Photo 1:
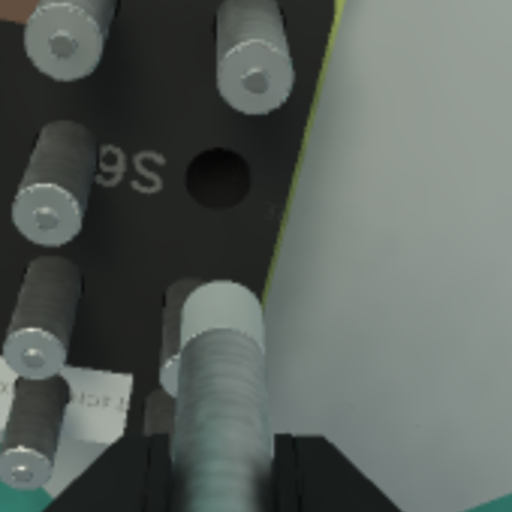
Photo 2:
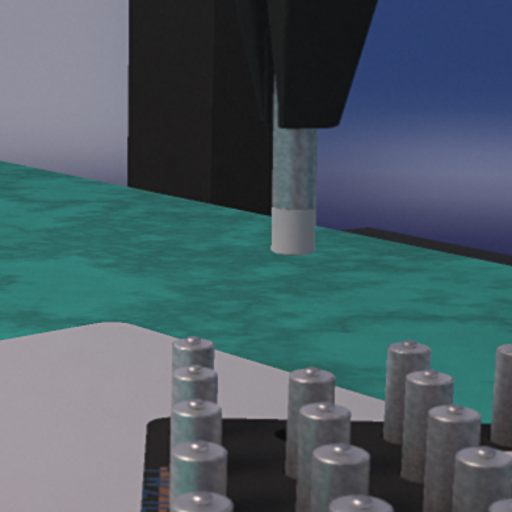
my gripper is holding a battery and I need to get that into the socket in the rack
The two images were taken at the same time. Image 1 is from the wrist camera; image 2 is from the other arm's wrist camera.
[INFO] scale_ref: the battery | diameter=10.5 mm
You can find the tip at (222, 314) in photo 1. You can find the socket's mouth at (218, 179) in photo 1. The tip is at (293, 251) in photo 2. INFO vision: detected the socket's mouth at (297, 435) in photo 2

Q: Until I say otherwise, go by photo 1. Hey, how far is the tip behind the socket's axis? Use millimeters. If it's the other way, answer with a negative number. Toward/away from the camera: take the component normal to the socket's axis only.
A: -2.8
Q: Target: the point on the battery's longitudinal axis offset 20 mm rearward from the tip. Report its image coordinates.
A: (222, 409)
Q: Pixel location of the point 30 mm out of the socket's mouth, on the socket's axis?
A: (219, 267)
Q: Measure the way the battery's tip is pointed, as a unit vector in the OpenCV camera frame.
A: [0.00, -0.56, 0.83]
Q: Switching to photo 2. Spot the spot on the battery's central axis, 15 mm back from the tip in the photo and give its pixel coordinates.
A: (294, 190)
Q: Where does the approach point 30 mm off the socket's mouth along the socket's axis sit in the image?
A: (302, 318)
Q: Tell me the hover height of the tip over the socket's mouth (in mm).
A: 46.7
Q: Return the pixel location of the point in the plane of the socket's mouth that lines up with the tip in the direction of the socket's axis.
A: (286, 435)
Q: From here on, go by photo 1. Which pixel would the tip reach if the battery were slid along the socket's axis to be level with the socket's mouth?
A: (219, 164)
